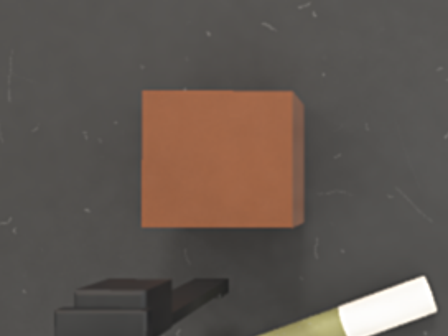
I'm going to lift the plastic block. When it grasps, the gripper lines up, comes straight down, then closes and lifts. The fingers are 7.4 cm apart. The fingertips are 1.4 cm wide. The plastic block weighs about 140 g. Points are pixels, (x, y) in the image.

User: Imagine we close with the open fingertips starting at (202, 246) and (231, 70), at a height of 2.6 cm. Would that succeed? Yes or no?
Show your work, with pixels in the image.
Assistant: Way in: clear.
The fingers overlap it by 2.3 cm from their tips.
Width at the pads: 5.4 cm
Once gripped, the pads press on it about 10° from head-on.
Weight: about 140 g
Center of mass: (229, 161), 0.5 cm horizontally from the middle of where it's gripped
The pads can hold that.
Answer: Yes
